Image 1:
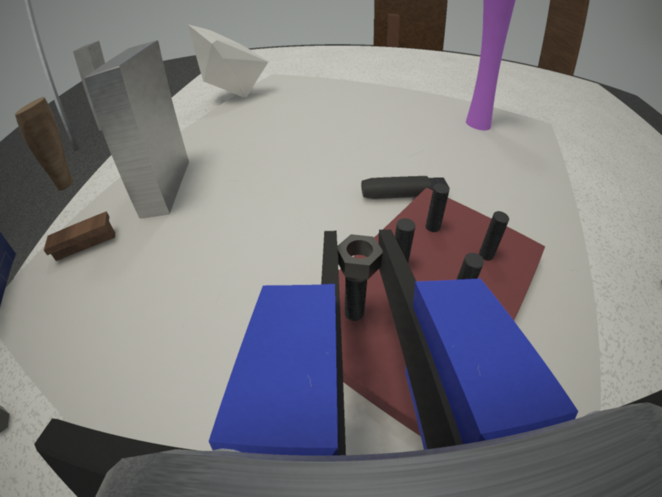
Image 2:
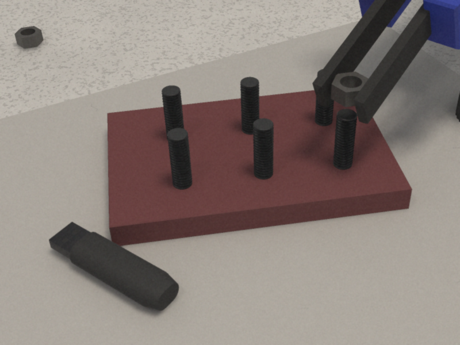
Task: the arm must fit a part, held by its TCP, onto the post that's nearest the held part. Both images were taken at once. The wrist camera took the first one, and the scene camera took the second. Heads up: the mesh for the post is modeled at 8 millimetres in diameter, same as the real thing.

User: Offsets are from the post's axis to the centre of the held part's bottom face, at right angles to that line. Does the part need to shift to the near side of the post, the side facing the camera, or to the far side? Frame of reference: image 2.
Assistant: near
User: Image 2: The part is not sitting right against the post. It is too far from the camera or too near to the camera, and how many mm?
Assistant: Too far from the camera, by 1.8 mm.
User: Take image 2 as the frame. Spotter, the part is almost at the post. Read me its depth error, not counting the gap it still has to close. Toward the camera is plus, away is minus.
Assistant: -1.8 mm
